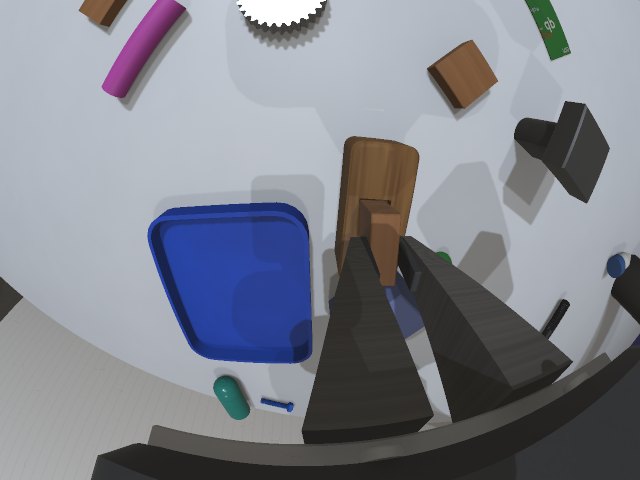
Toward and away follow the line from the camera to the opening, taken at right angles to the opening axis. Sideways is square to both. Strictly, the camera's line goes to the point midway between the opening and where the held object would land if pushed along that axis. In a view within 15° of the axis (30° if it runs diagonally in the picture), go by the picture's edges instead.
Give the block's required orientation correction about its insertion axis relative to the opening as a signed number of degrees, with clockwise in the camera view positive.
4°

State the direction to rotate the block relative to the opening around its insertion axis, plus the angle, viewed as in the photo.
clockwise, 4°

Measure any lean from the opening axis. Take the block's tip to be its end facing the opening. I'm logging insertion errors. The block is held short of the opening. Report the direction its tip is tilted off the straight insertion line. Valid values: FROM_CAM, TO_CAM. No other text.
FROM_CAM

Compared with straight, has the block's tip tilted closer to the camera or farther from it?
Farther from the camera.

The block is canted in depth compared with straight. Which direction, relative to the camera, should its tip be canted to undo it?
Toward the camera

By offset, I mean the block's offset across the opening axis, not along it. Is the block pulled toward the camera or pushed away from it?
pulled

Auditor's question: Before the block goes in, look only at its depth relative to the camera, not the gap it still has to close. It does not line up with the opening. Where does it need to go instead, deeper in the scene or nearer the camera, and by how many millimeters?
Deeper in the scene, 2 mm

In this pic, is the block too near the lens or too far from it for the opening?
Too near
